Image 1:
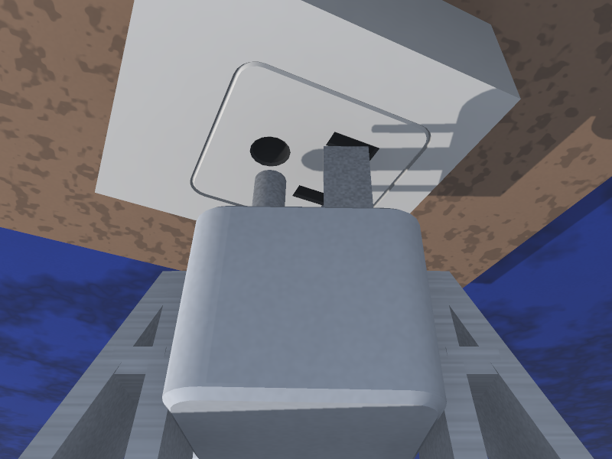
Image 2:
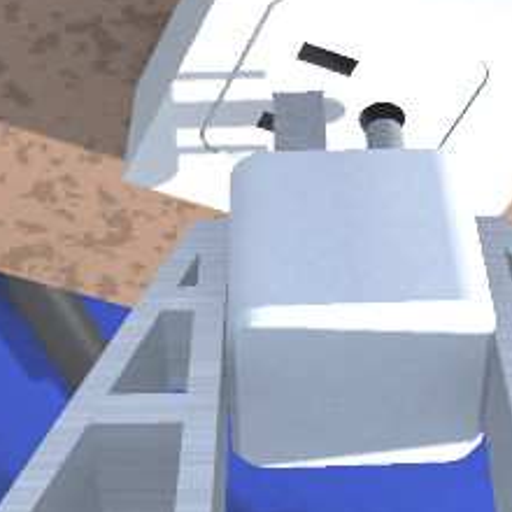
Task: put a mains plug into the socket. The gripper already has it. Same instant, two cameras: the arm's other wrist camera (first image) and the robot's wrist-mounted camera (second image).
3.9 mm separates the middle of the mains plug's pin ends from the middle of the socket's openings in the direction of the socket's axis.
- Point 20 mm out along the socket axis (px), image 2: [350, 222]

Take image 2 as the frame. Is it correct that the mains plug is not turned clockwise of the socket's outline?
Yes

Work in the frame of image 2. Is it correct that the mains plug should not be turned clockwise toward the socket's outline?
No
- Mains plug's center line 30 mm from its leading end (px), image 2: [354, 325]
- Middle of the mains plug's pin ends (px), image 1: [309, 179]
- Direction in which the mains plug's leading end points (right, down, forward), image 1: [0.02, -0.78, 0.62]
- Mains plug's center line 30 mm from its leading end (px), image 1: [305, 366]
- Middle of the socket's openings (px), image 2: [342, 106]
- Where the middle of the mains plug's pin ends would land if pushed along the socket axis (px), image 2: [336, 109]

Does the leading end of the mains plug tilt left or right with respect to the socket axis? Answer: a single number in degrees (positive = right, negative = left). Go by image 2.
-1
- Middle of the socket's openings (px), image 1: [304, 163]
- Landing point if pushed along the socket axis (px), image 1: [309, 160]
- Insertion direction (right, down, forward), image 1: [0.01, -0.79, 0.62]
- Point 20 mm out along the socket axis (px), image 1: [303, 269]
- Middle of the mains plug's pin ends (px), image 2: [338, 130]

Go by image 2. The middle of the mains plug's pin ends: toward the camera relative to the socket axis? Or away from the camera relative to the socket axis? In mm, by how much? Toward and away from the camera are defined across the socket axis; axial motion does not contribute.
Away, 0.6 mm

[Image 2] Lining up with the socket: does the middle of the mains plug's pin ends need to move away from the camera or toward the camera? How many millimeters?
Toward, 0.6 mm
